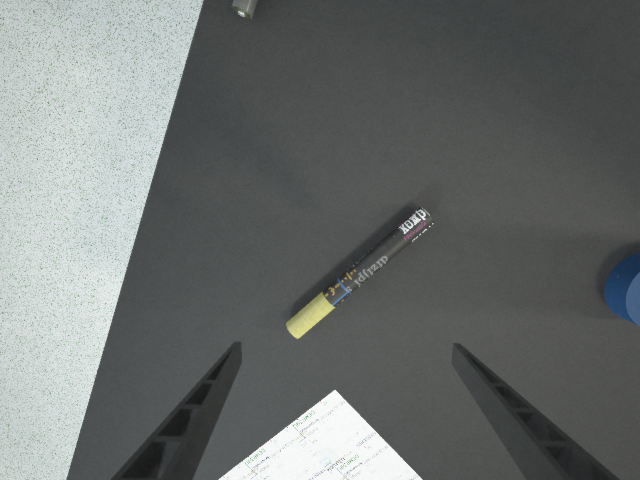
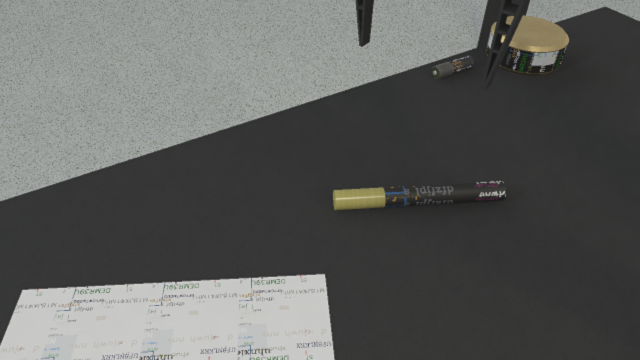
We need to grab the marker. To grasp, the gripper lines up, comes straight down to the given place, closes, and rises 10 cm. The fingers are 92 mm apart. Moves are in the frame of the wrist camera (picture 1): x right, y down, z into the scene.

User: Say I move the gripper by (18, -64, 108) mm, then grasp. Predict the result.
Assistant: A finger hits the marker on the way in.
